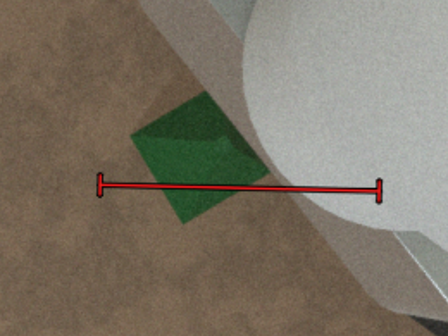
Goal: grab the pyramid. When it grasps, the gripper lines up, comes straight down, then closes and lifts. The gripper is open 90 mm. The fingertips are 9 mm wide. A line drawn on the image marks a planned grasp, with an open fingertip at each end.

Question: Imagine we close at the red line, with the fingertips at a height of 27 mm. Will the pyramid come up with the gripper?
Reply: No
